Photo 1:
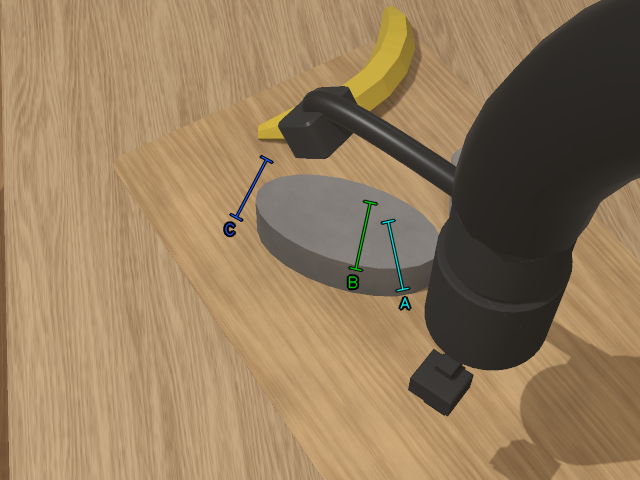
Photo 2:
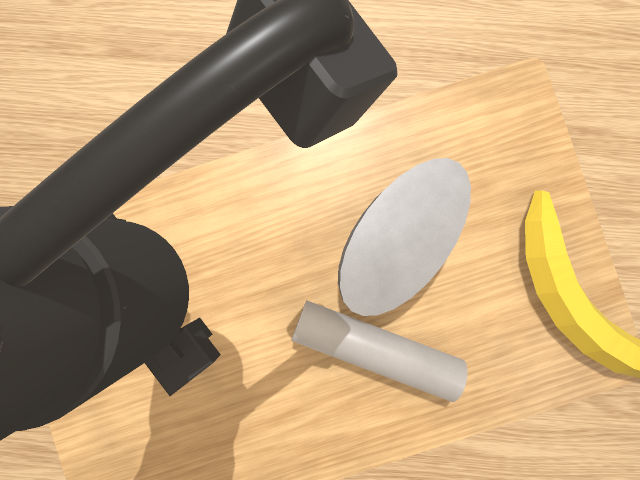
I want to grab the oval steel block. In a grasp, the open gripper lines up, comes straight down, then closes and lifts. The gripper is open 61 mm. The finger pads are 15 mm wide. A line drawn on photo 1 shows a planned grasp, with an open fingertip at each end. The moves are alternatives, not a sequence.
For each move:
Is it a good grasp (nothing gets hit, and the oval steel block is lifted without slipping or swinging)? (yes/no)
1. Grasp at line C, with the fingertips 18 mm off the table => no
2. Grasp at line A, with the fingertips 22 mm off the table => no
